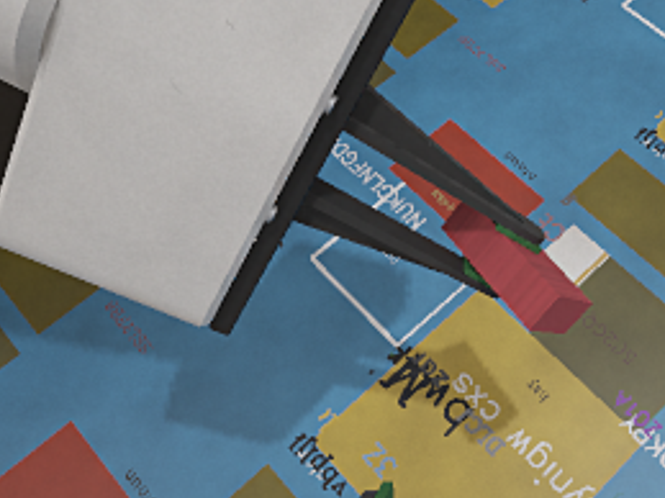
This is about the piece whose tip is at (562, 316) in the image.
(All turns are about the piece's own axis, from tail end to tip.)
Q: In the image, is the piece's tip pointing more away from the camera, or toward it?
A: Toward
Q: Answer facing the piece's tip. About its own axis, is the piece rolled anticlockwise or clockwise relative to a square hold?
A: Clockwise
